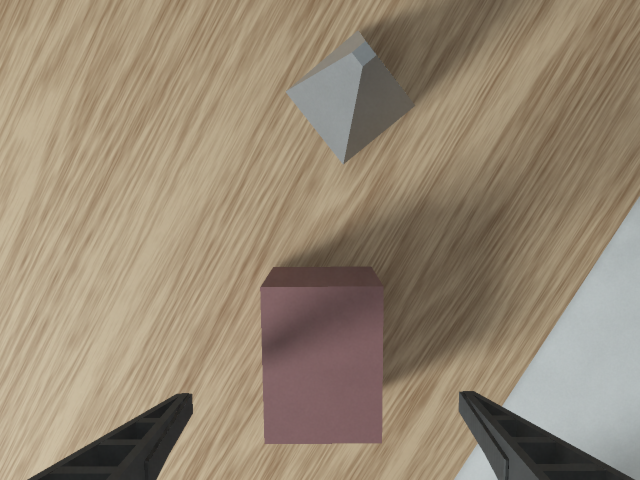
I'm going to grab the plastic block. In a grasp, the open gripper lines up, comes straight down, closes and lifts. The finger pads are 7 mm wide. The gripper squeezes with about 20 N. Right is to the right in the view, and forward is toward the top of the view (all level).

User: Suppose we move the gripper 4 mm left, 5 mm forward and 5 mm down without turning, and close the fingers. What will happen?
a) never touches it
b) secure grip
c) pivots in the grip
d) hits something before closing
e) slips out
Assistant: a
